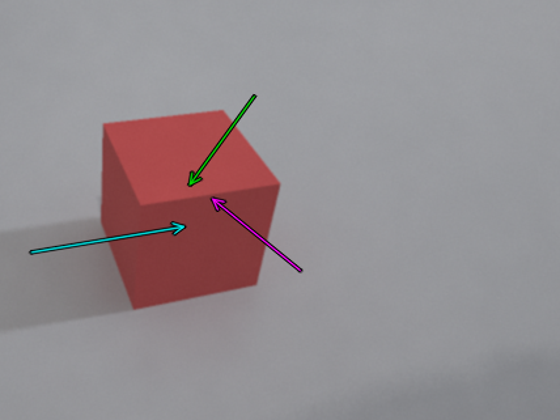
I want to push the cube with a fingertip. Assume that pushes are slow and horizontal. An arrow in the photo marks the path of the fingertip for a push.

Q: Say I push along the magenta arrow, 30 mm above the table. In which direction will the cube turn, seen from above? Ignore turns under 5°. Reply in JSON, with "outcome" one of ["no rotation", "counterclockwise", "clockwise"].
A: {"outcome": "no rotation"}
